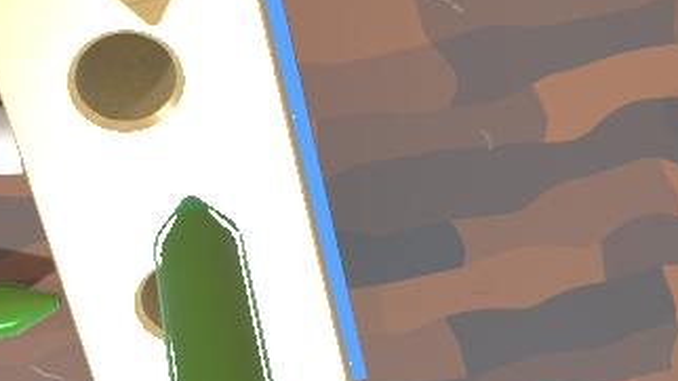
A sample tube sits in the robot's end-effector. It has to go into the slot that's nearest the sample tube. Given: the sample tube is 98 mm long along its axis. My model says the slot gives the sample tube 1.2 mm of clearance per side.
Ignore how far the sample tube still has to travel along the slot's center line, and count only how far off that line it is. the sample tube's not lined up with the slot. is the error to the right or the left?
to the right
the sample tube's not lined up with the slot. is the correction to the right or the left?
to the left
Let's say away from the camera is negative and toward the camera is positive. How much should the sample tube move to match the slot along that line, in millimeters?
+5.1 mm
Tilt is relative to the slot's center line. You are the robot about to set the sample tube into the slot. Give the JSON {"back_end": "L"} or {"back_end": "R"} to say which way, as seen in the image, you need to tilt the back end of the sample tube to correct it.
{"back_end": "L"}
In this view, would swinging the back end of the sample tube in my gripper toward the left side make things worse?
No
